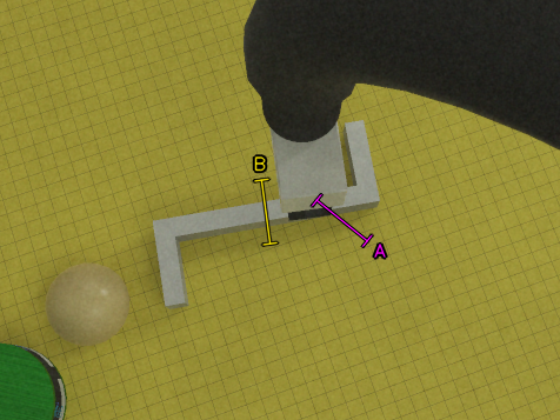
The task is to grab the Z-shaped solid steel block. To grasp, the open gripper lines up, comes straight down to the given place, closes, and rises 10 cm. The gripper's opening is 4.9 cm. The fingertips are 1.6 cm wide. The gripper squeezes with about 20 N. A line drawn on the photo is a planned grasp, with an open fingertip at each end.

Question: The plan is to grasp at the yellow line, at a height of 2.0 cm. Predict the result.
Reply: It's held firmly, and lifts cleanly.
